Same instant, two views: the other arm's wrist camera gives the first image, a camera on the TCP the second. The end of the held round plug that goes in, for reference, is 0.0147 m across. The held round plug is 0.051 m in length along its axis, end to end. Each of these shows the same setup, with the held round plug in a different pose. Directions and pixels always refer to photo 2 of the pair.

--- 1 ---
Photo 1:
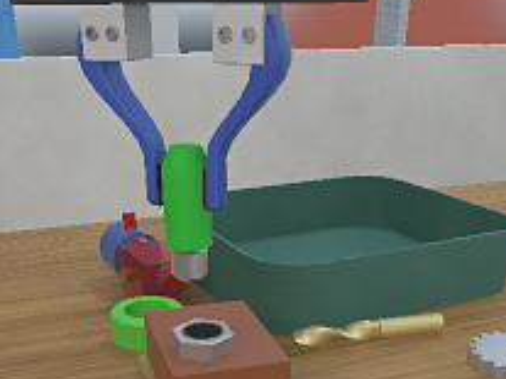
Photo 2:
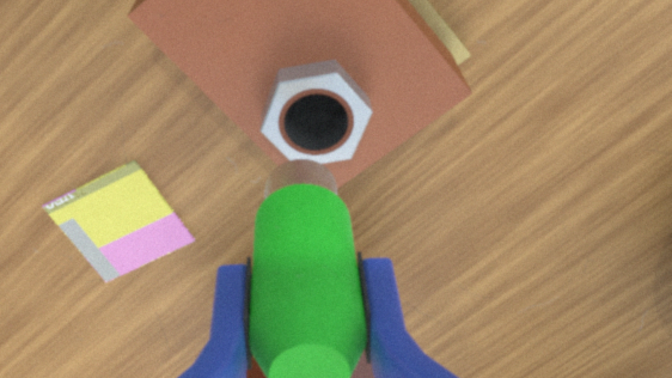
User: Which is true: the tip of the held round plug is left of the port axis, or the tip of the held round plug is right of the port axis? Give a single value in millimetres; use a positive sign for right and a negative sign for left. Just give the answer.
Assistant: -4
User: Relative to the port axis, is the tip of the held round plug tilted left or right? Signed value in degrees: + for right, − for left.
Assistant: 0
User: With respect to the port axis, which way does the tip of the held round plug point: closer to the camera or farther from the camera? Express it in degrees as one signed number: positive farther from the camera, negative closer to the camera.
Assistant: 0
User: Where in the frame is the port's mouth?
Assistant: (316, 122)
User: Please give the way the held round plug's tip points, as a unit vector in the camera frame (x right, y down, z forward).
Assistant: [-0.03, -0.44, 0.90]

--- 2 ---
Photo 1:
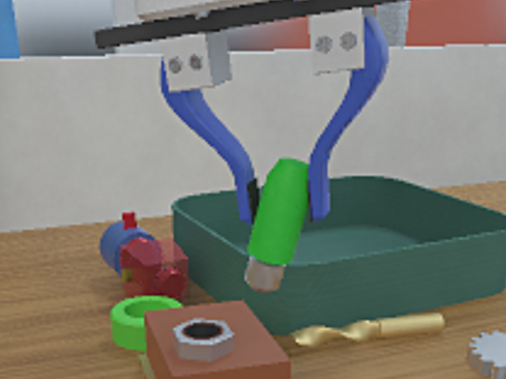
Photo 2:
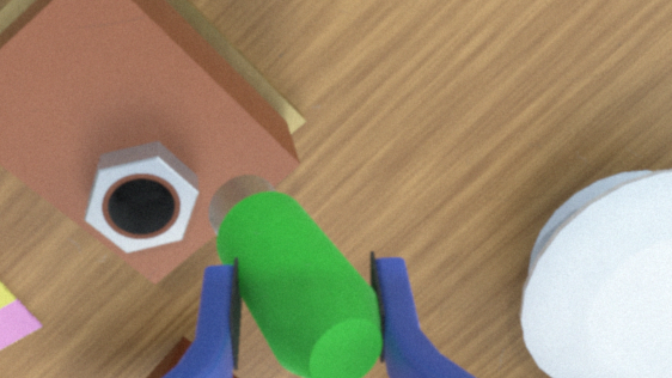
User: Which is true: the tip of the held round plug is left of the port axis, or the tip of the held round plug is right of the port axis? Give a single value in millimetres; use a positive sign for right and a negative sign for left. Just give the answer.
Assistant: +21
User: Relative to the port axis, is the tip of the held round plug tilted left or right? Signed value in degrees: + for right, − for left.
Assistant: -13
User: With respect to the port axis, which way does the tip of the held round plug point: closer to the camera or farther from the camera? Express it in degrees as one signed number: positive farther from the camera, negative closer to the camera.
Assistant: +4
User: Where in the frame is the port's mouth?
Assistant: (141, 206)
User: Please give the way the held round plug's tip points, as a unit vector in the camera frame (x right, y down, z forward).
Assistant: [-0.39, -0.31, 0.87]

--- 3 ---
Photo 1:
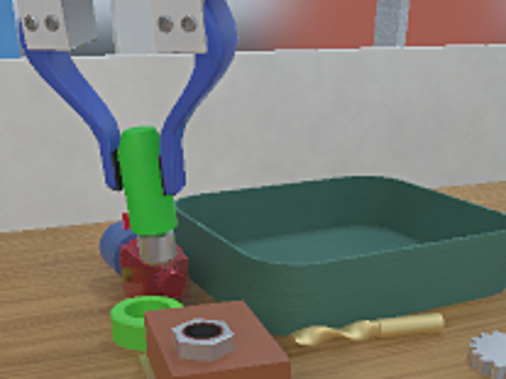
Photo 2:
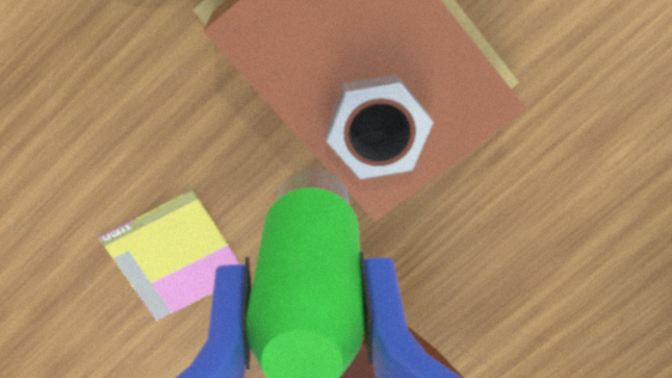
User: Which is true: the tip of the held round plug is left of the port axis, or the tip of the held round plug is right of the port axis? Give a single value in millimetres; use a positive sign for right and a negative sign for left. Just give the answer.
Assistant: -17
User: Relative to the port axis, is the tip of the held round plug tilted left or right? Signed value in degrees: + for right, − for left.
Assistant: +5
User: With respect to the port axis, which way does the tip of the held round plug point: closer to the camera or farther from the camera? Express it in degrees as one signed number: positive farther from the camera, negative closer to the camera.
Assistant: -3
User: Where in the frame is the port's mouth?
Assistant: (379, 132)
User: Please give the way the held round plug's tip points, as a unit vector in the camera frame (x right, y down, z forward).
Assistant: [0.04, -0.36, 0.93]

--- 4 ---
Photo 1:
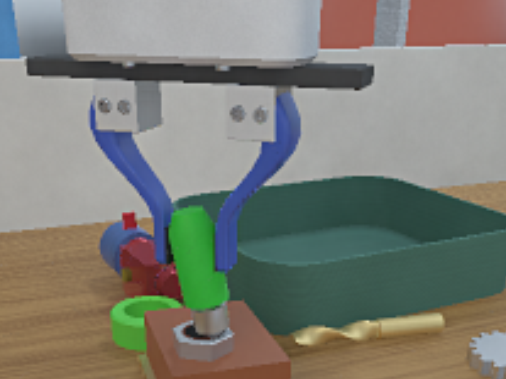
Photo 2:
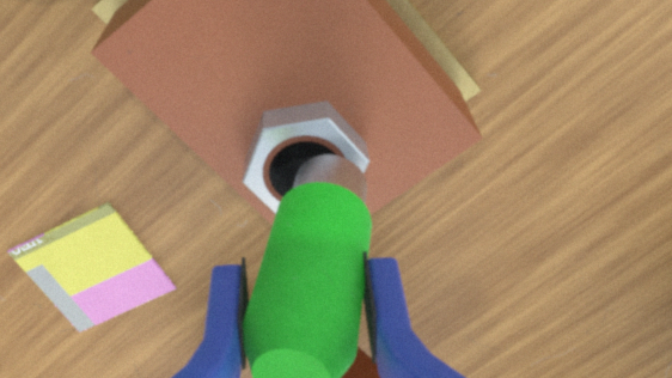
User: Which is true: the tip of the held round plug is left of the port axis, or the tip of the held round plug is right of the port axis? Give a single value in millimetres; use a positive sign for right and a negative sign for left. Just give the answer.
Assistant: +5
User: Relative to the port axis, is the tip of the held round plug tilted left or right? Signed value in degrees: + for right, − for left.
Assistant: +10
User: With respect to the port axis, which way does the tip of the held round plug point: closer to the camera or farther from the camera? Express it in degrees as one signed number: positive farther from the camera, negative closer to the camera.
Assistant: -2
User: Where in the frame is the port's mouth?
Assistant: (305, 172)
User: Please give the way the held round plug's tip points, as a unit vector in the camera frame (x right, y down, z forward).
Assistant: [0.15, -0.48, 0.86]

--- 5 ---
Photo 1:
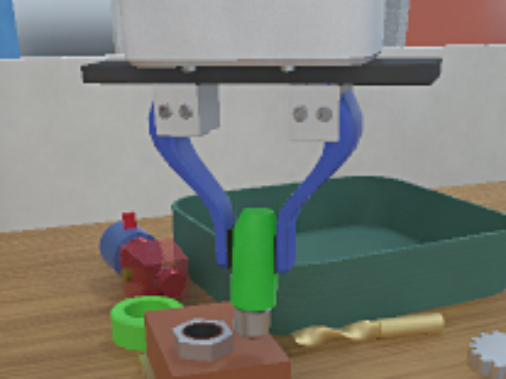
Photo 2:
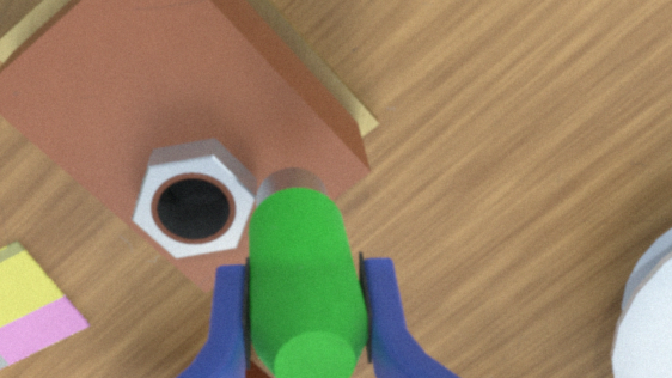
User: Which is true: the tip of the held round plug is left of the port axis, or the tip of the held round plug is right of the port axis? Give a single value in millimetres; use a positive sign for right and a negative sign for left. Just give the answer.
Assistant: +20
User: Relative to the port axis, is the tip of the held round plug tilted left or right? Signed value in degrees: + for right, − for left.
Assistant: -2
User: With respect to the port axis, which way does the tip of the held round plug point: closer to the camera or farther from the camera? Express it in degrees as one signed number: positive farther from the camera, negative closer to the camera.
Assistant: +3
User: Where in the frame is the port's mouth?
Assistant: (193, 209)
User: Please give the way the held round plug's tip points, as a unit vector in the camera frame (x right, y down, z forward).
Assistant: [-0.09, -0.36, 0.93]
